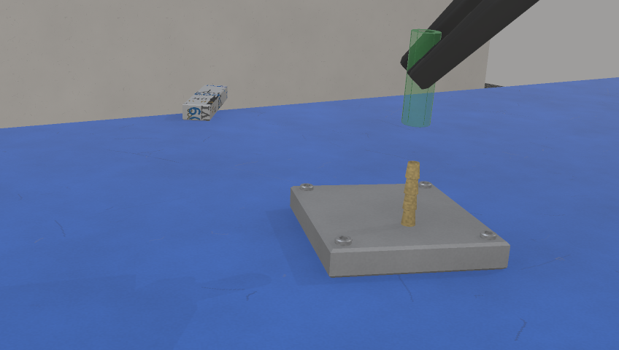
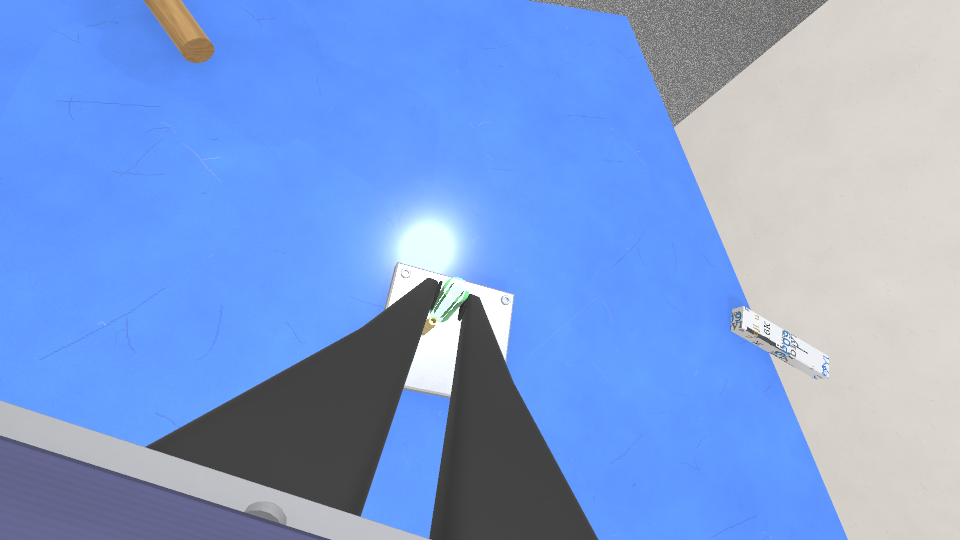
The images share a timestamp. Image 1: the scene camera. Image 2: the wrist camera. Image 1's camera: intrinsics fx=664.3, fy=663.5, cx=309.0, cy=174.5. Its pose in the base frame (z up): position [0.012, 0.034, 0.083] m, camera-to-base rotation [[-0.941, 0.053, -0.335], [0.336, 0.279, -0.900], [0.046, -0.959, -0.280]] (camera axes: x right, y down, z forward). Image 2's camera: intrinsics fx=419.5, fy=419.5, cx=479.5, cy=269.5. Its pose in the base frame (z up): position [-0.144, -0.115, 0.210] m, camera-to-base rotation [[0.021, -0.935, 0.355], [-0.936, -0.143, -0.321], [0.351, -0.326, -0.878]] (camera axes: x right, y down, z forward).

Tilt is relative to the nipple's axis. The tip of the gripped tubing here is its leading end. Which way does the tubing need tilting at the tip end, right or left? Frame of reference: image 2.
Left

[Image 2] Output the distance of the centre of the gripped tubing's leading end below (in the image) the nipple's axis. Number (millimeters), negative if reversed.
-1.0
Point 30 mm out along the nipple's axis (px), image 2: [452, 304]
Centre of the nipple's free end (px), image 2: [433, 320]
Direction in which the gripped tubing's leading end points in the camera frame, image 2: [-0.28, 0.35, 0.89]
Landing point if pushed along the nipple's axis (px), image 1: [412, 162]
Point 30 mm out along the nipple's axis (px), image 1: [422, 74]
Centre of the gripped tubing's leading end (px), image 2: [440, 311]
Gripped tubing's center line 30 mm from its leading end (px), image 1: [426, 33]
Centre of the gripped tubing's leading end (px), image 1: [415, 123]
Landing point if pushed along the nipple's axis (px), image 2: [432, 318]
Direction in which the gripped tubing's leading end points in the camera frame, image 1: [-0.06, 0.94, 0.35]
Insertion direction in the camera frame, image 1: [-0.05, 0.96, 0.28]
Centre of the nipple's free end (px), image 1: [413, 162]

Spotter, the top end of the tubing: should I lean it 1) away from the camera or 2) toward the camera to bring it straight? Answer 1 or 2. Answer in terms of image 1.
1

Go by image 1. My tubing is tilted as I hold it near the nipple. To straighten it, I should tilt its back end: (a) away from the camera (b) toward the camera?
a

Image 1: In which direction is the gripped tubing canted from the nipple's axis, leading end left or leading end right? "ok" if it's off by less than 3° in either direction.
ok
